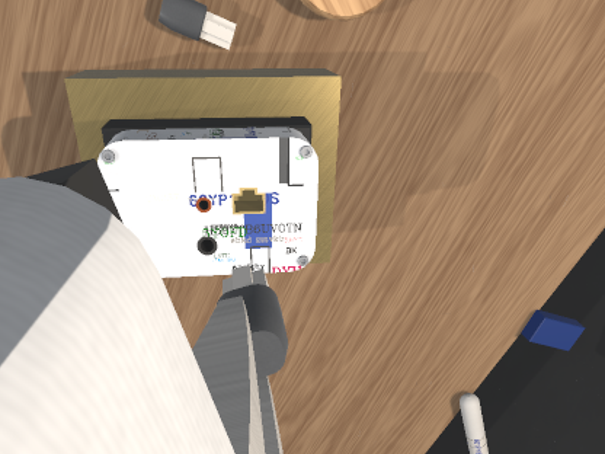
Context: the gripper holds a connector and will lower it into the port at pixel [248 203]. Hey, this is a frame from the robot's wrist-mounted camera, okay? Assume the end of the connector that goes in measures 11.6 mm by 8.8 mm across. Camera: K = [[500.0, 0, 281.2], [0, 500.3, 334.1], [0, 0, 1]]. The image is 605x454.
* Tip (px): (246, 284)
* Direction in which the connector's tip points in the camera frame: [-0.11, -0.53, 0.84]
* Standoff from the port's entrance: 84.0 mm
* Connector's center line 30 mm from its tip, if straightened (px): (253, 344)
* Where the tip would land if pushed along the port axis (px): (235, 193)

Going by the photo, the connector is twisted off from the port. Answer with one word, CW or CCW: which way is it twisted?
CCW

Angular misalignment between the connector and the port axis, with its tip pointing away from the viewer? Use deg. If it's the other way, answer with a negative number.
0

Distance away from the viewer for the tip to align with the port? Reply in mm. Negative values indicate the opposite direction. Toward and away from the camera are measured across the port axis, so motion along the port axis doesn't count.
5.0
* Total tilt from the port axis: 0°
